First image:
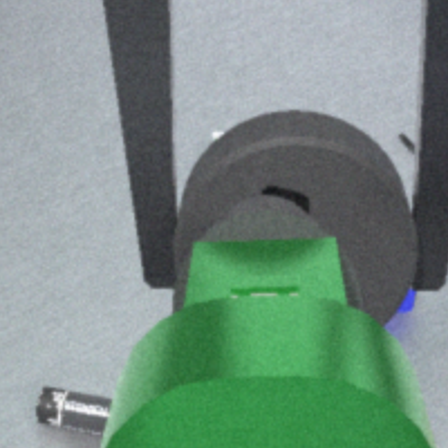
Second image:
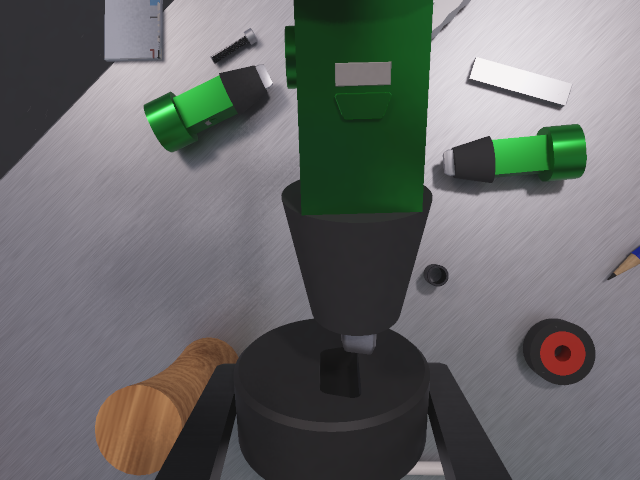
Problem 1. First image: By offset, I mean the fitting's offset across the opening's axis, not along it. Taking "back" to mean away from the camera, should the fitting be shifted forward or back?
back
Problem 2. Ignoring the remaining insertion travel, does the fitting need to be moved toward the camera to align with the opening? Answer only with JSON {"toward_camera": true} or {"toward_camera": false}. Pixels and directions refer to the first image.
{"toward_camera": false}
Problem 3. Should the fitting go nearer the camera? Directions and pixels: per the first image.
No
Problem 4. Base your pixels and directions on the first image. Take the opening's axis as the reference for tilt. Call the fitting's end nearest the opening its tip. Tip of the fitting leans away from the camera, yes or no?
Yes
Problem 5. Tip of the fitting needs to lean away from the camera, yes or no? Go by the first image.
No
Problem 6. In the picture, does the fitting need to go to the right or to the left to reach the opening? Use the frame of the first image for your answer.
It needs to go to the right.
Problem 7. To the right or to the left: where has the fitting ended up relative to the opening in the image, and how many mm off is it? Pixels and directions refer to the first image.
To the left, 2.9 mm
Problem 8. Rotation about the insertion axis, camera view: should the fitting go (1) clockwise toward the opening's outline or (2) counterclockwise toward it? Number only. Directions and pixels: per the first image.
1
